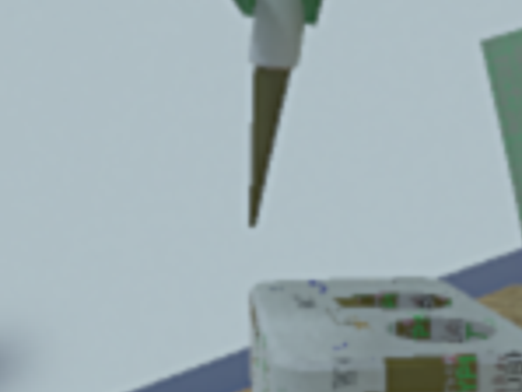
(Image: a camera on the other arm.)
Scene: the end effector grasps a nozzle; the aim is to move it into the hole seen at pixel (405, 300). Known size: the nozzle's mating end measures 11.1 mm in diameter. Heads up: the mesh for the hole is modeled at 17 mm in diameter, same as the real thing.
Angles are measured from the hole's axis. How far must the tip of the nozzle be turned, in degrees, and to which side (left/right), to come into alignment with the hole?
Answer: 8.0 degrees, right
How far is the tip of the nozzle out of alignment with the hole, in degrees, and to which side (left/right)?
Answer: 8.0 degrees, left
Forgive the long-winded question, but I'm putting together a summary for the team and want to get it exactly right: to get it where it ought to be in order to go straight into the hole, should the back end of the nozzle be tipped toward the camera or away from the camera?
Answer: Away
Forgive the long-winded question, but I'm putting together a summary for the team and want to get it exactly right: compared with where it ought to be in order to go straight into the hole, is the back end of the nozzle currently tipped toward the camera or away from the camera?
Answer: Toward
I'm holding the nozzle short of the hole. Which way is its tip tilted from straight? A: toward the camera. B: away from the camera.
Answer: B
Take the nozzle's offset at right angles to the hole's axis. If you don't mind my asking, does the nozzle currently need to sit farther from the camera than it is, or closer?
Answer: closer
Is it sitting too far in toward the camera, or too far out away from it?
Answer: Too far out away from it
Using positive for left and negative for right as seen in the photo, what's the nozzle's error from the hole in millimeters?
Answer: +34 mm
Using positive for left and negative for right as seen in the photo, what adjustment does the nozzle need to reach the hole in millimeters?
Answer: -34 mm
